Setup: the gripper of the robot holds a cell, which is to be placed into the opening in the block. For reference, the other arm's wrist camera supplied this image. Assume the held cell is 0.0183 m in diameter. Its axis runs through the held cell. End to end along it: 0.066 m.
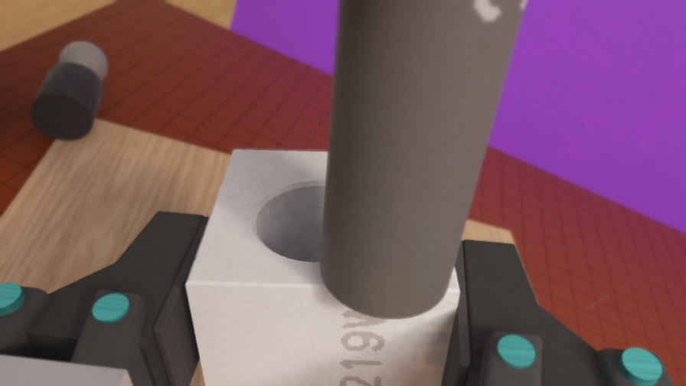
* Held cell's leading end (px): (384,270)
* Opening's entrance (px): (317,217)
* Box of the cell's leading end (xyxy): [319, 228, 448, 321]
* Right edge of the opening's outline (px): (379,219)
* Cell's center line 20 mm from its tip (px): (404,151)
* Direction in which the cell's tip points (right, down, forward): [-0.08, 0.79, 0.60]
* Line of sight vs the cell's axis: 46°
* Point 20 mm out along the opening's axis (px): (316,104)
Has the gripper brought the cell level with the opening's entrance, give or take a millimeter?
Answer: Yes
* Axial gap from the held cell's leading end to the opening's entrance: 1 mm
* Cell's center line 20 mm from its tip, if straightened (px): (394,148)
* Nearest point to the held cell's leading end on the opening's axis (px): (317,214)
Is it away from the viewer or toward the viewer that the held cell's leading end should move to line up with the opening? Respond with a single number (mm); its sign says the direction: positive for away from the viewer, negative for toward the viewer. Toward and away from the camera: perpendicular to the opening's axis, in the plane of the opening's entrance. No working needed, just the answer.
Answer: 13
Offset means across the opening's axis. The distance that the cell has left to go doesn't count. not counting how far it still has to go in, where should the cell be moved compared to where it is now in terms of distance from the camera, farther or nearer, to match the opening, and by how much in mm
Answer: farther, 13 mm
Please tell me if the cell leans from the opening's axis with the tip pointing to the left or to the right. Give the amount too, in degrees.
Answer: 3° left
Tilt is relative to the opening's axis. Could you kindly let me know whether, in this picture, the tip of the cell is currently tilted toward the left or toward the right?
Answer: The tip is tilted toward the left.
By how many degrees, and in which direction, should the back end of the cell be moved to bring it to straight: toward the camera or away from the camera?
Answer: 2°, away from the camera
